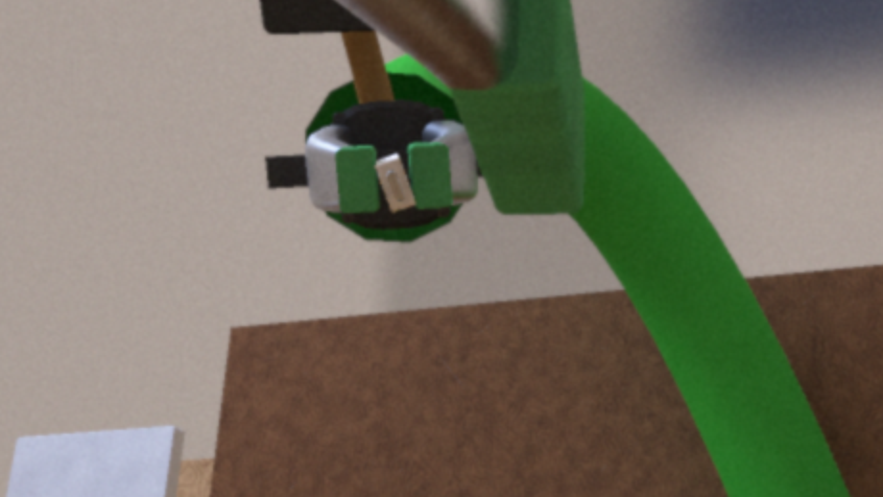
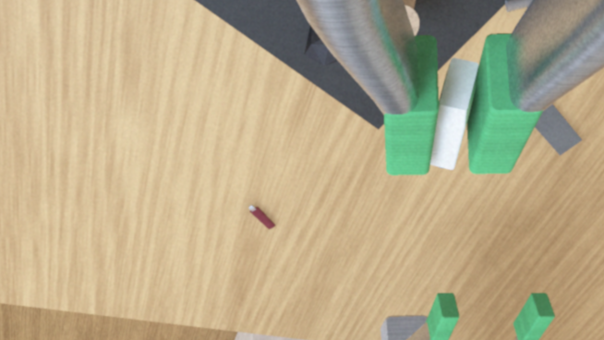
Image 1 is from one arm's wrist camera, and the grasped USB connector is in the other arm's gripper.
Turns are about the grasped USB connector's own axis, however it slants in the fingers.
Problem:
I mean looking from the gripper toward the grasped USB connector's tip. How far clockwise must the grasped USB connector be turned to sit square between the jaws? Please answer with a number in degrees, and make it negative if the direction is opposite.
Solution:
-16

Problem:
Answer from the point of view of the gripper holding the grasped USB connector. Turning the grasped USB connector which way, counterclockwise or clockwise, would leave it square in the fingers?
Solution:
Counterclockwise

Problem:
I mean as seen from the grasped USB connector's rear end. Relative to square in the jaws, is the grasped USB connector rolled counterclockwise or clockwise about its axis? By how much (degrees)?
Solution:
Clockwise, 16°

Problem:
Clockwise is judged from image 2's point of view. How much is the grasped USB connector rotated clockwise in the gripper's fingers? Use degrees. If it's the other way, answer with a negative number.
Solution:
16
